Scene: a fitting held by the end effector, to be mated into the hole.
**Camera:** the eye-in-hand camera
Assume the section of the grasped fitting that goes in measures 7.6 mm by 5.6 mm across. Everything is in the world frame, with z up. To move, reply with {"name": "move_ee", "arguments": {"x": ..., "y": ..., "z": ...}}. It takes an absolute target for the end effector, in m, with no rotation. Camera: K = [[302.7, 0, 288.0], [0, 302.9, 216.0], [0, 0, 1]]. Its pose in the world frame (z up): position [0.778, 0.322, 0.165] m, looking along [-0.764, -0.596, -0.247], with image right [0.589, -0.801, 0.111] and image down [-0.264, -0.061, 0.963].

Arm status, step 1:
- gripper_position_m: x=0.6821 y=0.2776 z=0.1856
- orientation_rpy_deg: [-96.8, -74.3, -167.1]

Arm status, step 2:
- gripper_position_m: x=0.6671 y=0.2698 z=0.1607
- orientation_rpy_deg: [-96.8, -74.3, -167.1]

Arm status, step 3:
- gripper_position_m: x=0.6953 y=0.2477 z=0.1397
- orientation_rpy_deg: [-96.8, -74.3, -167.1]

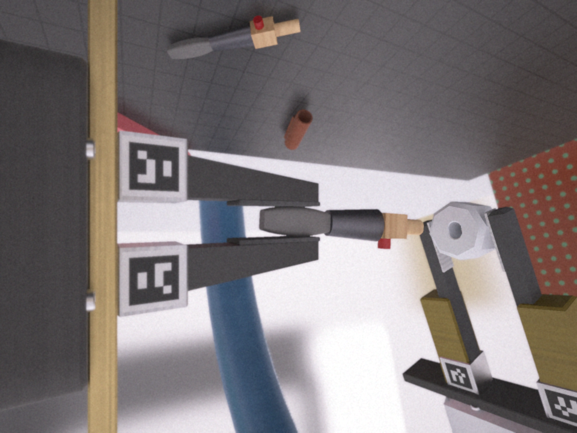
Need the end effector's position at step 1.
x=0.6821 y=0.2776 z=0.1856
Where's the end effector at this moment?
x=0.6953 y=0.2477 z=0.1397
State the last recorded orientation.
[-96.8, -74.3, -167.1]
